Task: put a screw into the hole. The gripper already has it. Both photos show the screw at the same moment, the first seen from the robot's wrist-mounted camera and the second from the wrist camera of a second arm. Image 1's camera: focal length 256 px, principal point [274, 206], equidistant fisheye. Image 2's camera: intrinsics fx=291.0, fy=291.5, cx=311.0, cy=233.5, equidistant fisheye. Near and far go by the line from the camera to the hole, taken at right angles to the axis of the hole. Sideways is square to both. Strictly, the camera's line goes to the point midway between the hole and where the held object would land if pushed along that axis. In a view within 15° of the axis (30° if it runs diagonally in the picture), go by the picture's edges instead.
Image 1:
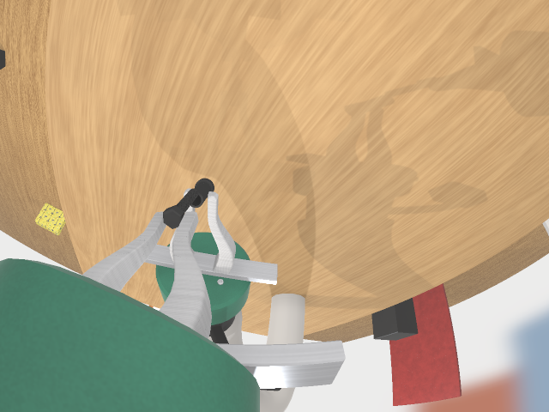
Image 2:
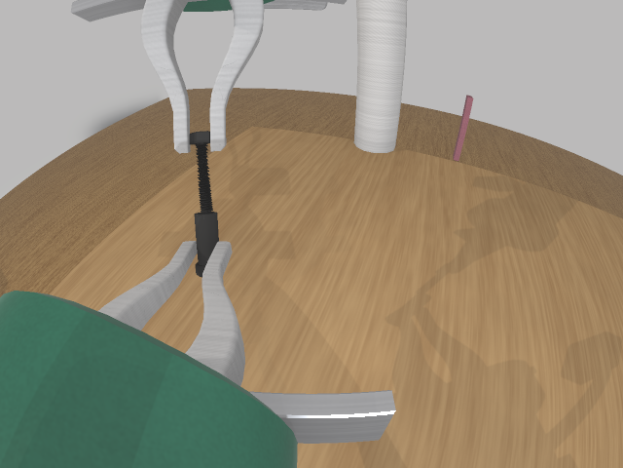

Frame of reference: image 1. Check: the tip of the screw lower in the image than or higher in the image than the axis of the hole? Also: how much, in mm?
higher, 4.3 mm
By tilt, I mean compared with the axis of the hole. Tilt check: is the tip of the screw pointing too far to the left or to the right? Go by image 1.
right
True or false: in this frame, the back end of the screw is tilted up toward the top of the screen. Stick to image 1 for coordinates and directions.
False
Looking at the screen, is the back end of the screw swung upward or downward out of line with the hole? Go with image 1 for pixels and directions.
downward
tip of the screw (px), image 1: [193, 193]
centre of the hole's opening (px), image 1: [195, 199]
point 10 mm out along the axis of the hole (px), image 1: [190, 205]
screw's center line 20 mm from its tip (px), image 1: [182, 207]
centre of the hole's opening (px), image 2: [205, 213]
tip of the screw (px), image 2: [206, 211]
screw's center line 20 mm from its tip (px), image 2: [202, 165]
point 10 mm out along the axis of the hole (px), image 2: [204, 189]
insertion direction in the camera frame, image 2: [0.00, 0.98, 0.20]
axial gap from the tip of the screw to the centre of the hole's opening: 0.4 mm
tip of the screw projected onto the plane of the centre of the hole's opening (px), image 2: [206, 211]
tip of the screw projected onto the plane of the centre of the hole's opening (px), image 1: [193, 192]
